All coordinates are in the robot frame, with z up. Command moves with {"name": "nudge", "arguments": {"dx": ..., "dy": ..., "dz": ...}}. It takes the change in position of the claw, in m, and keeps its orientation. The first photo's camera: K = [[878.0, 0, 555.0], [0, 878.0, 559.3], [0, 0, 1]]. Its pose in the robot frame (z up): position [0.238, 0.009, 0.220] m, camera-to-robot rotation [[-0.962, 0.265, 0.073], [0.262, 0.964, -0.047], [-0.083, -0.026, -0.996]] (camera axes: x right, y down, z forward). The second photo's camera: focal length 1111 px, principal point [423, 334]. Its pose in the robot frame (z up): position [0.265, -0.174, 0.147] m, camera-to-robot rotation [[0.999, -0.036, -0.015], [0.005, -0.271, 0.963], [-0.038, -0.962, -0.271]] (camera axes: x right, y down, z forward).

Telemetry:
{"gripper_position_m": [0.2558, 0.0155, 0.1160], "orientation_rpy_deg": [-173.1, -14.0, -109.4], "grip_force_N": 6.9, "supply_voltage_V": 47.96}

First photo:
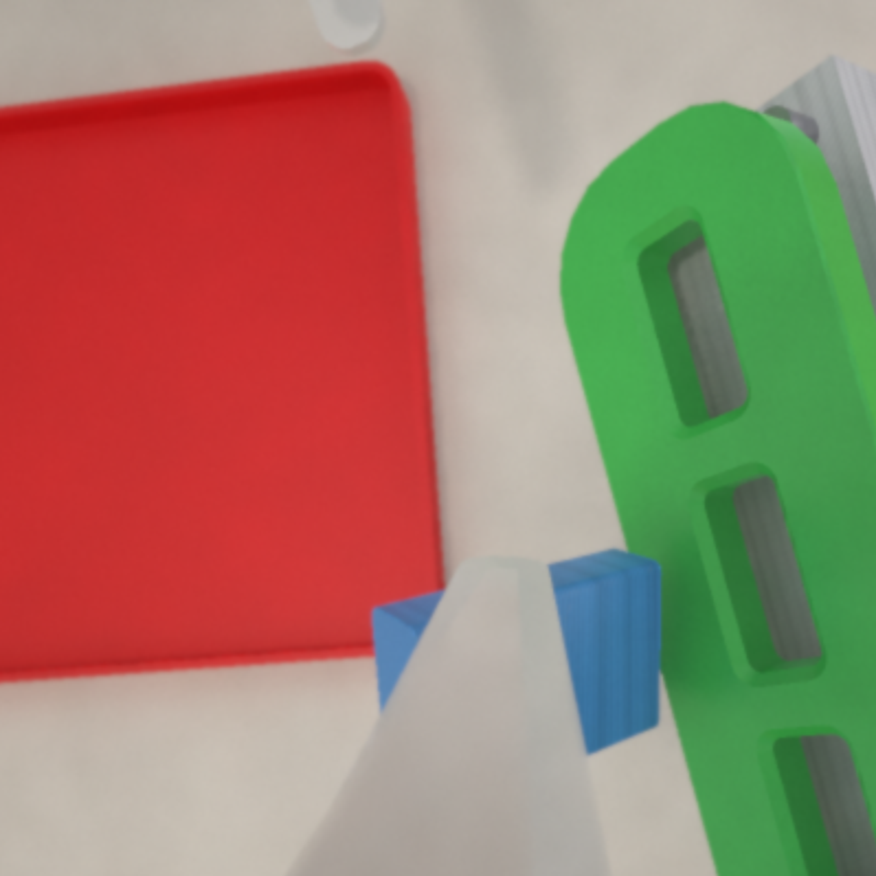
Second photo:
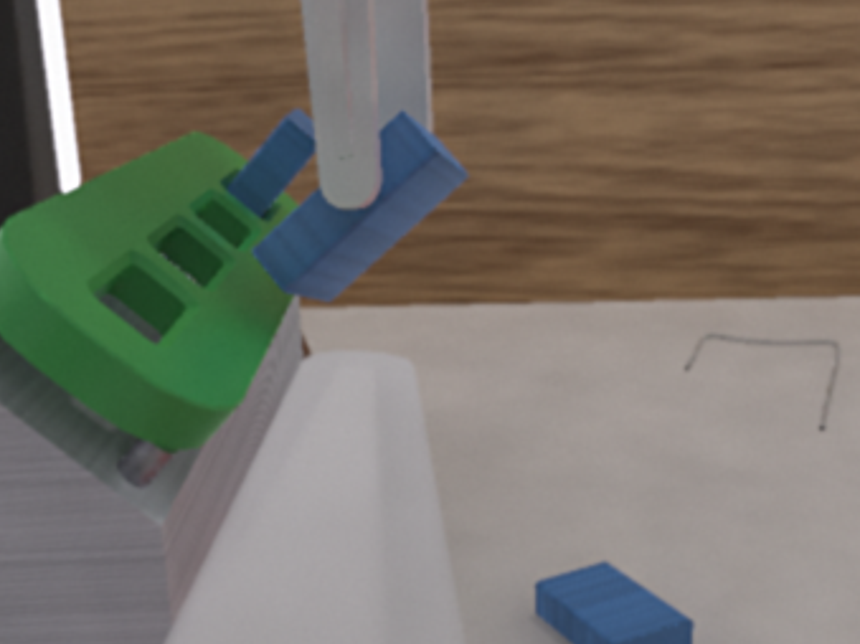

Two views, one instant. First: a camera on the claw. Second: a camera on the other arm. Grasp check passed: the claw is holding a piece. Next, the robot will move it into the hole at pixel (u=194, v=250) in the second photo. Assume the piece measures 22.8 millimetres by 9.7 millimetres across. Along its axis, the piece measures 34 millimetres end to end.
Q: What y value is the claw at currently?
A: 0.0155
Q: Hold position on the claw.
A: {"name": "nudge", "arguments": {"dx": 0.0000, "dy": 0.0000, "dz": 0.0000}}
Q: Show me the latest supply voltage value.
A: 47.96 V
